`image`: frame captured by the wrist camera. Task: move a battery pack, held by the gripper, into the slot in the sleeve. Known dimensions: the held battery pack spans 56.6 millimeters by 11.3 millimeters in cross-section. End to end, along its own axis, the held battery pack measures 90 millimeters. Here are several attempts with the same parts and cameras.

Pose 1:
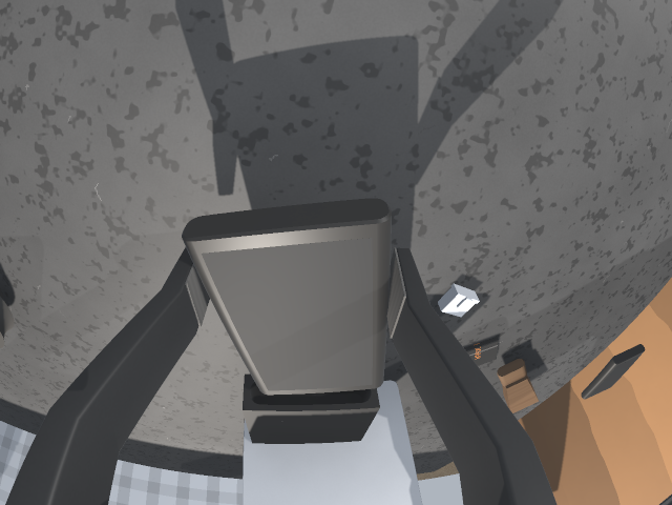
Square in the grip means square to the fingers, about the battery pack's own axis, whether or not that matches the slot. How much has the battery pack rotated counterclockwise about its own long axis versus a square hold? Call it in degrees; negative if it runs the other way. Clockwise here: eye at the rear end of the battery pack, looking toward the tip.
2

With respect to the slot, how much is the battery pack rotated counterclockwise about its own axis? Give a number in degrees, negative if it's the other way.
-3

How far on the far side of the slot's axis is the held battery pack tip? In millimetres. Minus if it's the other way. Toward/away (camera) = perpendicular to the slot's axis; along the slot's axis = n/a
-0.3

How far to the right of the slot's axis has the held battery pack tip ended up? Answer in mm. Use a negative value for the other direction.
3.6

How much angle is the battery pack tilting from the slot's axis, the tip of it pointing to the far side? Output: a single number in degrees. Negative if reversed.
2
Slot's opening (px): [311, 392]
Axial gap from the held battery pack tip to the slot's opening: 12.2 mm

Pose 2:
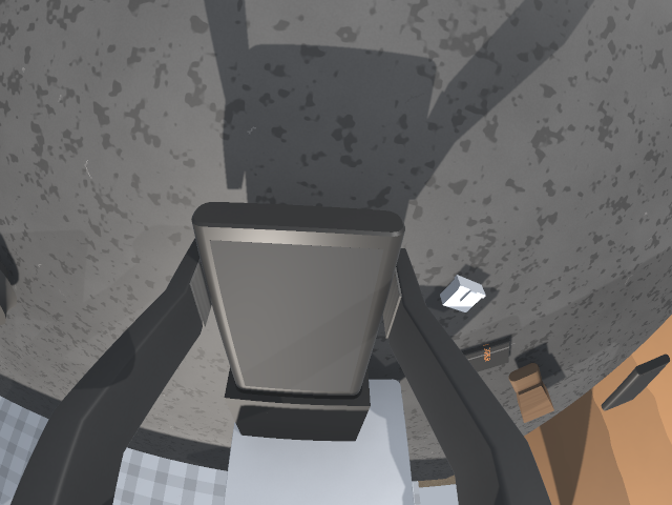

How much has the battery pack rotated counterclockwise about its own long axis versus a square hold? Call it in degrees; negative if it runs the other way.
0

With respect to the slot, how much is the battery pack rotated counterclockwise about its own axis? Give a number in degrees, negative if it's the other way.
0

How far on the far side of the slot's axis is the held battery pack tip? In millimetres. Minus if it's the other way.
0.0

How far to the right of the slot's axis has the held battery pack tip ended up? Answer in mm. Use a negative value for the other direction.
0.0

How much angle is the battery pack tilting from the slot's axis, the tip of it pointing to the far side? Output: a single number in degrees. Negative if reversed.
0
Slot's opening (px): [297, 384]
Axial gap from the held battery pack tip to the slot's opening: 1.0 mm

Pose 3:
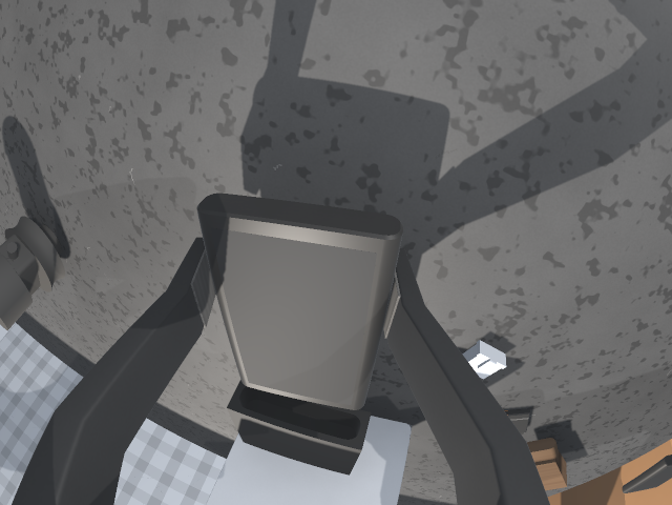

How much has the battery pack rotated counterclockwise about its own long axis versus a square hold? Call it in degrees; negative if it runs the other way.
-12

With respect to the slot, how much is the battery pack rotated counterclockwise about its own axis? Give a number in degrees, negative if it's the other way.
4

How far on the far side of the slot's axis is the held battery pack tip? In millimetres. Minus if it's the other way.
6.3

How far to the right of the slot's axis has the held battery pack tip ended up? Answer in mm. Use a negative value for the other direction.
2.0

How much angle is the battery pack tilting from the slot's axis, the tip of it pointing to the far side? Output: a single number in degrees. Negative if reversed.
-2
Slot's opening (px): [298, 412]
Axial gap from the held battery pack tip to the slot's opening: 11.9 mm

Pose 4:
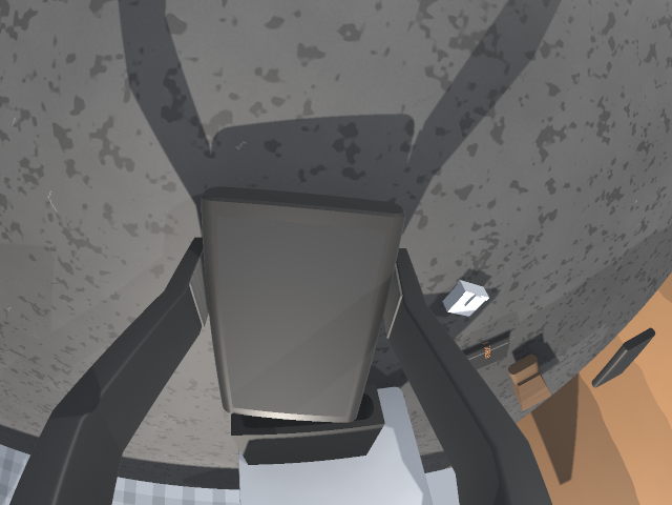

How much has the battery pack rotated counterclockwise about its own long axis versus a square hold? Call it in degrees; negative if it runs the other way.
0

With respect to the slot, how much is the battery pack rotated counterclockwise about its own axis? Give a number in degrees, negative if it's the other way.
-8

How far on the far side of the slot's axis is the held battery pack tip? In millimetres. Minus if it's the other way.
-0.7

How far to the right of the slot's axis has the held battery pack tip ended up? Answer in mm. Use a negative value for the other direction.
-7.3

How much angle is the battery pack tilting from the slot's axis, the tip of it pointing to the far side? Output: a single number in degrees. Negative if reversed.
-13
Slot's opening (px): [306, 411]
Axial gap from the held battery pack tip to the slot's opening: 3.4 mm

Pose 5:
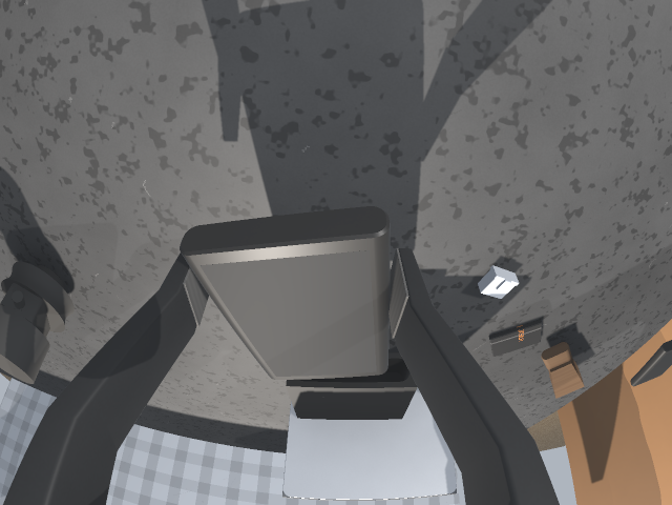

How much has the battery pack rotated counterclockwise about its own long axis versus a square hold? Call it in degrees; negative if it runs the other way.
1

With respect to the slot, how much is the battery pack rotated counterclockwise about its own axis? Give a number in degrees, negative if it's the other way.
2

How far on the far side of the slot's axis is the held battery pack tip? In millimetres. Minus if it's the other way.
-4.6

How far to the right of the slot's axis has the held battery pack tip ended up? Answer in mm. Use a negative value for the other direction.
-12.1

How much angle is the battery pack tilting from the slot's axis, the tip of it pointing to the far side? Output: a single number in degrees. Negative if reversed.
4
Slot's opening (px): [352, 370]
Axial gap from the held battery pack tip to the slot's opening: 12.6 mm
